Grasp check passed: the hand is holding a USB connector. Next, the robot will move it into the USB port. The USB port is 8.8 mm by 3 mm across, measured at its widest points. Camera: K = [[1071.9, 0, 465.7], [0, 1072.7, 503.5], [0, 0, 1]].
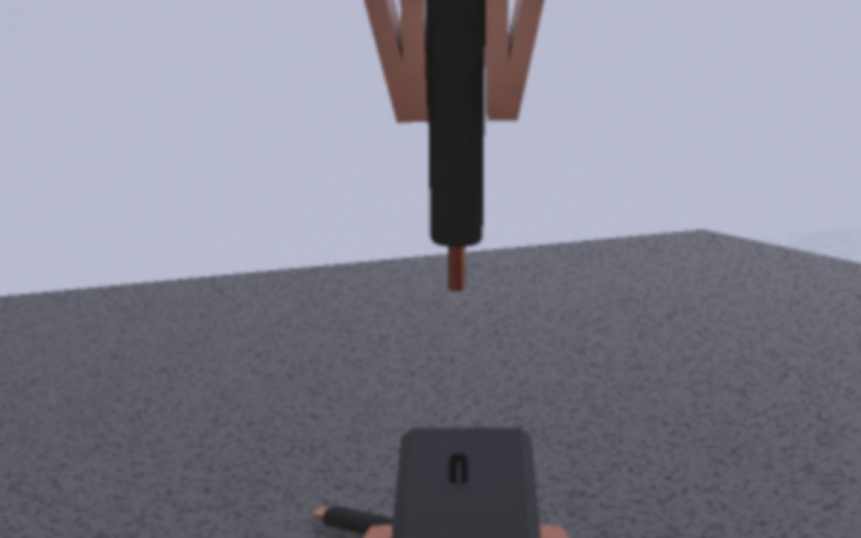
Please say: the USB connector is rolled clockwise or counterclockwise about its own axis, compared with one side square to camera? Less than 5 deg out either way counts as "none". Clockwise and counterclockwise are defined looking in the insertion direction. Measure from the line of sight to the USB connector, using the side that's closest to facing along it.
none
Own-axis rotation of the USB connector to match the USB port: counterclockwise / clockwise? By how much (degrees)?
0.0 deg
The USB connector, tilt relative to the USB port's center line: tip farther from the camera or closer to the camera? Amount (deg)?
1.4 deg closer
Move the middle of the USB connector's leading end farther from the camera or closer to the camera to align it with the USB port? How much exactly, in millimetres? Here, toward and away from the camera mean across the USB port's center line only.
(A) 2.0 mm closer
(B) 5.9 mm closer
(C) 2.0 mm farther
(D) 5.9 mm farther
B
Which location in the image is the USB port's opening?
(458, 469)
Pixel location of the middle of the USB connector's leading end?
(456, 281)
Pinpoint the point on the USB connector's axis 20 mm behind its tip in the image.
(456, 139)
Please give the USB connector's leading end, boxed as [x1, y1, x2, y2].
[447, 270, 465, 292]
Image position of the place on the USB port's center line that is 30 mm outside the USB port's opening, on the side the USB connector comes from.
(457, 287)
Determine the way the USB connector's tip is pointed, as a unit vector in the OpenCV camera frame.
[0.00, 0.83, 0.55]
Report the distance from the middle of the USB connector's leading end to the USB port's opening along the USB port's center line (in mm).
28.4
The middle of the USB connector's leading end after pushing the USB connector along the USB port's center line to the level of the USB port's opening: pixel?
(457, 448)
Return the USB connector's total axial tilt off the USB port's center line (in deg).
1.4
